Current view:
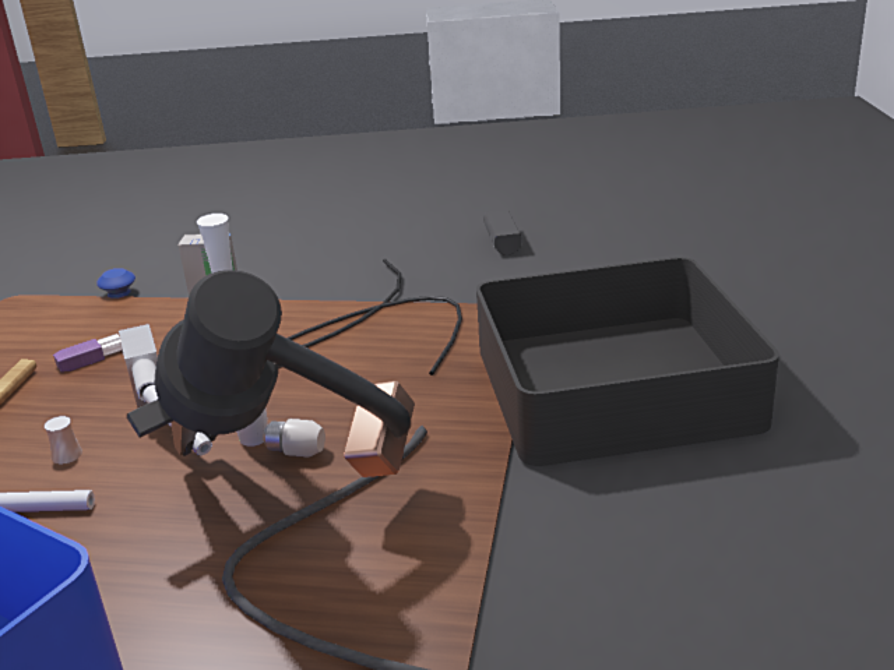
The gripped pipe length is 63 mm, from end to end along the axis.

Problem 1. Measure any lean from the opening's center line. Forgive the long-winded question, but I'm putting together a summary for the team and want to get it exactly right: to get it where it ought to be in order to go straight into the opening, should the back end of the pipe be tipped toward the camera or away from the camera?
Toward
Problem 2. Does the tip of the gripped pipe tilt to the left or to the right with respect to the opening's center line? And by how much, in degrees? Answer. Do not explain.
20° left
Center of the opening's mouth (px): (149, 392)
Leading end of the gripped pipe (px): (150, 392)
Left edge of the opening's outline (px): (140, 394)
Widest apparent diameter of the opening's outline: 18 px
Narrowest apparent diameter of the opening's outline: 15 px
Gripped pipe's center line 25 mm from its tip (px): (171, 414)
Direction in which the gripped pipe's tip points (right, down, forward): [-0.67, -0.49, 0.56]
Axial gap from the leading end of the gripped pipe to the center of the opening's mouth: 3.3 mm
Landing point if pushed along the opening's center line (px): (150, 390)
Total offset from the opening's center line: 1.3 mm
